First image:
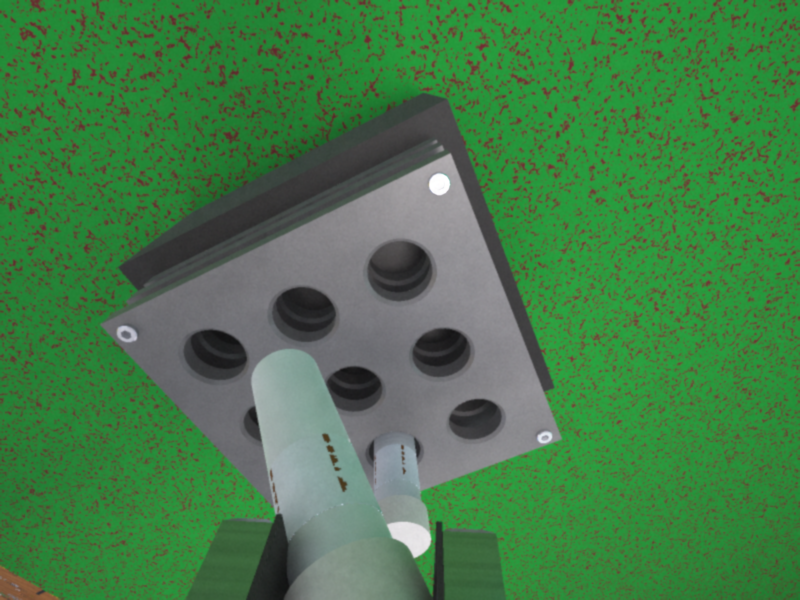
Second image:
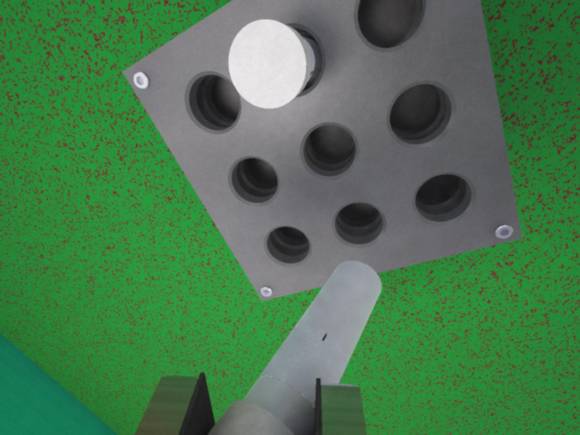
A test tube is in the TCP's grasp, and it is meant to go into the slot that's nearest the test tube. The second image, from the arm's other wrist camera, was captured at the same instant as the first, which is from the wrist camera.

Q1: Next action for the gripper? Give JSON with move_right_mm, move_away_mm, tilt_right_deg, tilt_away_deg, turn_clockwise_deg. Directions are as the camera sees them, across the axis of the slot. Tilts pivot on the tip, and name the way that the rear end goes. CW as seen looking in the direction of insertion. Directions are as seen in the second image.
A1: {"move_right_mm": 0.5, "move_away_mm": -2.0, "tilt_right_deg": 20, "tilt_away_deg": 1, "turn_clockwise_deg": 0}
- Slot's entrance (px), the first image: [303, 317]
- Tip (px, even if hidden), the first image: [285, 375]
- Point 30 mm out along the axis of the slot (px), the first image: [285, 380]
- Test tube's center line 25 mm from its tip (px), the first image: [308, 450]
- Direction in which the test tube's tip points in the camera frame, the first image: [-0.39, -0.41, 0.82]
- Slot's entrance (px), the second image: [358, 225]
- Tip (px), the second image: [358, 279]
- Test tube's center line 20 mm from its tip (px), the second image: [332, 323]
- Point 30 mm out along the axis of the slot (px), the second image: [359, 272]
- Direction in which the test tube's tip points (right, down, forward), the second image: [0.50, -0.43, 0.75]
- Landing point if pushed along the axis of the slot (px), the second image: [357, 230]
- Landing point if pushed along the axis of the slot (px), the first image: [303, 311]
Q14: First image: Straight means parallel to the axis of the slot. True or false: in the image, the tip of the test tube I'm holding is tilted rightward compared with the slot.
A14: False
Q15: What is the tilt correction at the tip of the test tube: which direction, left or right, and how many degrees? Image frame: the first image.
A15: Right, 18°
